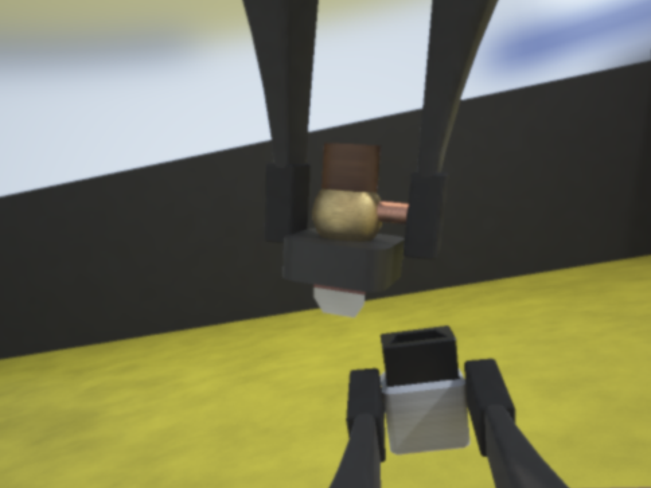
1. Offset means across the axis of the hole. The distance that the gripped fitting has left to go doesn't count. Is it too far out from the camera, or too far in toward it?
Too far out from the camera, 6.6 mm.
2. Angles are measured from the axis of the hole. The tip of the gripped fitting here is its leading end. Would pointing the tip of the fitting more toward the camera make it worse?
Yes
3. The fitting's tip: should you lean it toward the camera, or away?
away
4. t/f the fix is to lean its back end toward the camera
true
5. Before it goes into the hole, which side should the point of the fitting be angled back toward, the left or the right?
It should be angled back toward the right.
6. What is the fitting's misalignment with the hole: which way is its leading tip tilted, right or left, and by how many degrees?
Left, 12 degrees
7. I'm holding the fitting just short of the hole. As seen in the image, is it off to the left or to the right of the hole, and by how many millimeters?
To the left, 20.5 mm
